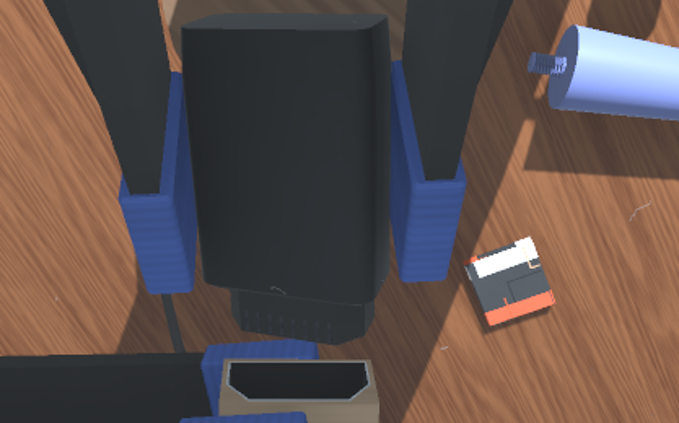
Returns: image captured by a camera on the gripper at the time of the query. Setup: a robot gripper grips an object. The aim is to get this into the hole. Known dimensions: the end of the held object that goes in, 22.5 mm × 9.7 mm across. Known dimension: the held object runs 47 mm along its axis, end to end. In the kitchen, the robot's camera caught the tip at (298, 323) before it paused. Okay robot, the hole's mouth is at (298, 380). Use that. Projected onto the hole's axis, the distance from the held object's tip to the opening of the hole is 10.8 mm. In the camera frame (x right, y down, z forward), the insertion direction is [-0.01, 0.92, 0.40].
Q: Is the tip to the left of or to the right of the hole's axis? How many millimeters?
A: 0.1 mm left
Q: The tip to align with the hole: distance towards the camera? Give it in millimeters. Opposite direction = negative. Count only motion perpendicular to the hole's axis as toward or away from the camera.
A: 0.2
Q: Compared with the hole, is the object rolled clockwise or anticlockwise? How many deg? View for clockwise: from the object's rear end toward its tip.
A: 21° clockwise
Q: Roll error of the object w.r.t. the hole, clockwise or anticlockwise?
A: clockwise
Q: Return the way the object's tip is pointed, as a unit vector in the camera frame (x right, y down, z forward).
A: [0.05, 0.92, 0.40]
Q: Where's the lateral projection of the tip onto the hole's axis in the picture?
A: (299, 324)
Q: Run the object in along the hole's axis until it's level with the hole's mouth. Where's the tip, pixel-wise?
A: (297, 379)
